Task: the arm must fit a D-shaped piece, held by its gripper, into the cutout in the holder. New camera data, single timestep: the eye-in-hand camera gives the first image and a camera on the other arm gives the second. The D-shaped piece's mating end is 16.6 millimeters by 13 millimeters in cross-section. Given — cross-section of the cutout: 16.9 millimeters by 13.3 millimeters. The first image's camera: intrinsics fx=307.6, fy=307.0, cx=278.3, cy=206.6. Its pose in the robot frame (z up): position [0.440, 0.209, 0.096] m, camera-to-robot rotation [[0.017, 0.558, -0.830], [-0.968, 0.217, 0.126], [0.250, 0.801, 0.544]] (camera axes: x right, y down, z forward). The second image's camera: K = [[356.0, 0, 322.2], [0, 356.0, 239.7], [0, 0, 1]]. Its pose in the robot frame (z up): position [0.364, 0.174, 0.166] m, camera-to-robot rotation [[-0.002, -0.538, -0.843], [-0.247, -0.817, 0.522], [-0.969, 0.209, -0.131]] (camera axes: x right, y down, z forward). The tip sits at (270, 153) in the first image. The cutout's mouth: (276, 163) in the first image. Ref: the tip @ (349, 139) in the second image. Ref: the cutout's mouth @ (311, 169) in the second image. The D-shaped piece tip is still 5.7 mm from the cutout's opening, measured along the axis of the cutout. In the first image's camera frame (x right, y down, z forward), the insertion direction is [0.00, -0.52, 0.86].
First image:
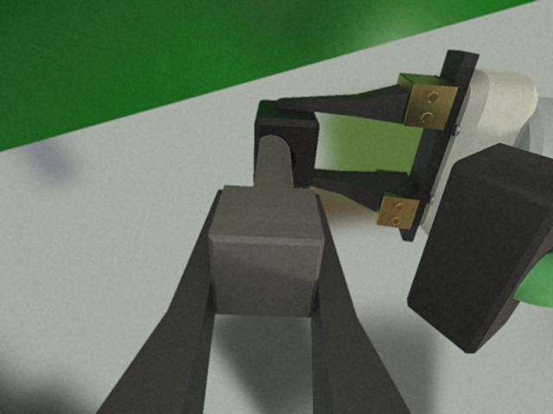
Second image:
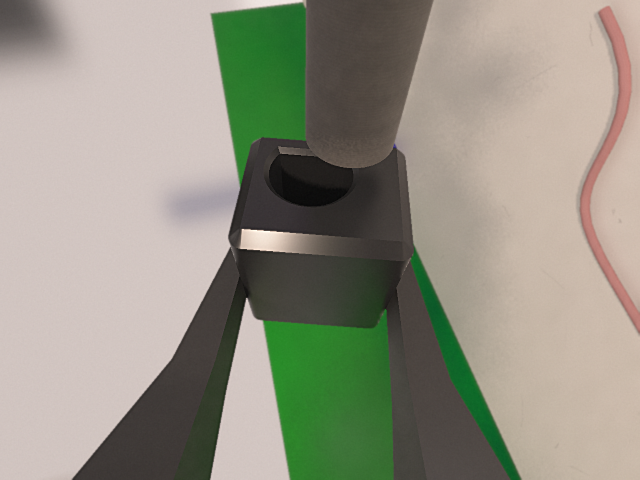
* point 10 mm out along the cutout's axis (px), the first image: (276, 172)
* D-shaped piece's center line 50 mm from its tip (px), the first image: (267, 217)
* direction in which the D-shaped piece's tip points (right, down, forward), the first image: [0.00, -0.52, 0.86]
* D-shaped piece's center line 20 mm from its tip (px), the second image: (364, 28)
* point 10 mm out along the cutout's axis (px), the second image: (312, 128)
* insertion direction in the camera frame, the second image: [-0.05, 0.55, 0.84]
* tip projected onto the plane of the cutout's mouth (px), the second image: (346, 161)
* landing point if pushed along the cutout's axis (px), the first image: (271, 148)
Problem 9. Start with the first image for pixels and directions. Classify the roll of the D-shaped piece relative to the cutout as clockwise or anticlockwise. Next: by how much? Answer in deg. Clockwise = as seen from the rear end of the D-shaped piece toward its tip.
0°
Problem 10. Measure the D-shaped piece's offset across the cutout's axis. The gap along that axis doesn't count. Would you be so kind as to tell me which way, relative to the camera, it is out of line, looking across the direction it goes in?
Toward the camera
